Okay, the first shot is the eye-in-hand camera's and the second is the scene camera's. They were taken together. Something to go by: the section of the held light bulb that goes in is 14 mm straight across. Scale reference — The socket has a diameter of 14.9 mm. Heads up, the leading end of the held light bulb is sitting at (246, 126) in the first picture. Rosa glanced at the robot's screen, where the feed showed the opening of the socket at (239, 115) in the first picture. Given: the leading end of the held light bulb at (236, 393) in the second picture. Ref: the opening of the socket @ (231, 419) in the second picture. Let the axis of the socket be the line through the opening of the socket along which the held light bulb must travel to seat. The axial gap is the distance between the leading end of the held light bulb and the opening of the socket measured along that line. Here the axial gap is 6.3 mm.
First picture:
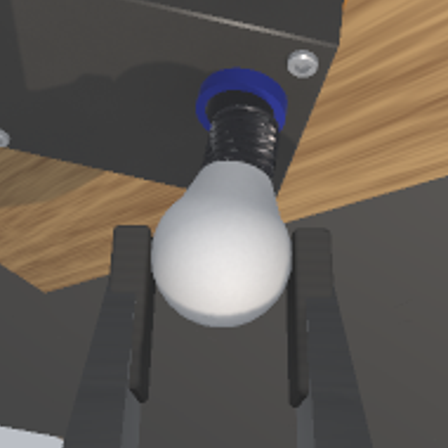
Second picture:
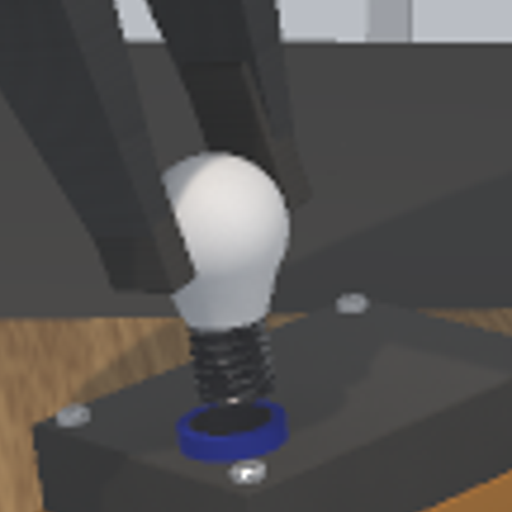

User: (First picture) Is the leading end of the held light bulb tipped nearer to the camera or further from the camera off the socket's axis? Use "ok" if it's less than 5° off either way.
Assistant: ok

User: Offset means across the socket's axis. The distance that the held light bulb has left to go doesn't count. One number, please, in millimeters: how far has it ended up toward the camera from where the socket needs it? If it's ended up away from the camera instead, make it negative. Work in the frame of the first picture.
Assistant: +4 mm

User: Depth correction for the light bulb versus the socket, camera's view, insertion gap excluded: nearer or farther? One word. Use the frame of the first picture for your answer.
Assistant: farther
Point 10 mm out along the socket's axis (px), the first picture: (232, 152)
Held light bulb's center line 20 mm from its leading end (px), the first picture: (230, 210)
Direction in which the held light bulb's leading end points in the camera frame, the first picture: [0.19, -0.83, 0.53]
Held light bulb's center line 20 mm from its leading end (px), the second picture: (221, 281)
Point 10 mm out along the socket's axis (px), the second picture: (223, 364)
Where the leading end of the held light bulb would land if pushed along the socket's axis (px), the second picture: (240, 427)
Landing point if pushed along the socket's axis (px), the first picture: (251, 102)

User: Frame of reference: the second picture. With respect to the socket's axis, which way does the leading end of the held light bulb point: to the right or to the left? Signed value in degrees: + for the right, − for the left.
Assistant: 0
